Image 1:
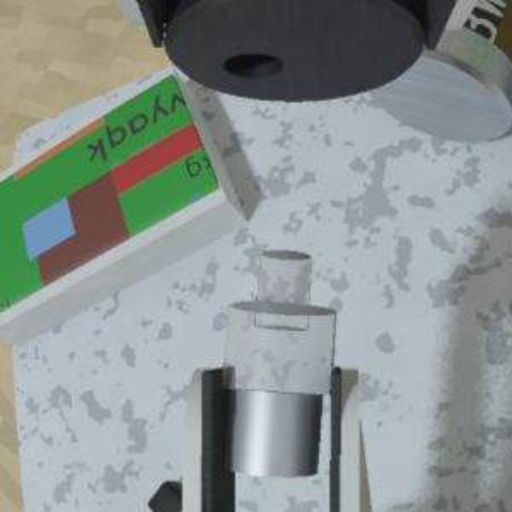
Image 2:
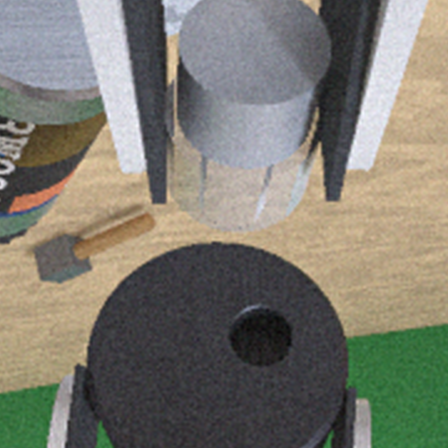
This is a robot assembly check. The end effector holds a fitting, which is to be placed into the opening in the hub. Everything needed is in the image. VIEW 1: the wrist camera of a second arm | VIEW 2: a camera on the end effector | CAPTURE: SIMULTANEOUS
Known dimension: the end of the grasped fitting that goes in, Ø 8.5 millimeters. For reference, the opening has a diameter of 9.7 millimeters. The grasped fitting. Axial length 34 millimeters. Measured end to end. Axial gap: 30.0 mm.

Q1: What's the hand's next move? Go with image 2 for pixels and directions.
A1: Tilt the fitting's tail end 4 degrees left and 4 degrees away from the camera, pivoting on its tip. Move the fitting 5 mm right and 6 mm towards the camera. Then slide it straight in.
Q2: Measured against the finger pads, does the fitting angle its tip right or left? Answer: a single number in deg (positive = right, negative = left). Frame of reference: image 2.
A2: -4
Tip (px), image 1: [286, 255]
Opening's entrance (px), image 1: [253, 67]
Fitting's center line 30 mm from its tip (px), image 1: [272, 443]
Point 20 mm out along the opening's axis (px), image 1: [252, 185]
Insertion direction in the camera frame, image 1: [0.00, -0.98, 0.21]
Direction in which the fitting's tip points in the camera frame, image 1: [0.07, -0.96, 0.28]
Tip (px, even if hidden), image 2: [231, 199]
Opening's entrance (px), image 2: [261, 335]
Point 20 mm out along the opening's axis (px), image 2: [266, 279]
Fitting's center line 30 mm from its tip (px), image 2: [251, 67]
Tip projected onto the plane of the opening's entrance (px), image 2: [231, 296]
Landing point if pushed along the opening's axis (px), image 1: [285, 82]
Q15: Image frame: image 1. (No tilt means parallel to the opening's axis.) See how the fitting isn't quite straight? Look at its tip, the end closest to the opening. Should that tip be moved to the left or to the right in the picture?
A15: Left
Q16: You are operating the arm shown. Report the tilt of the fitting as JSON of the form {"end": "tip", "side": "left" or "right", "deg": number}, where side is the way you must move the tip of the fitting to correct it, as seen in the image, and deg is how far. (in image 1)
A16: {"end": "tip", "side": "left", "deg": 4}
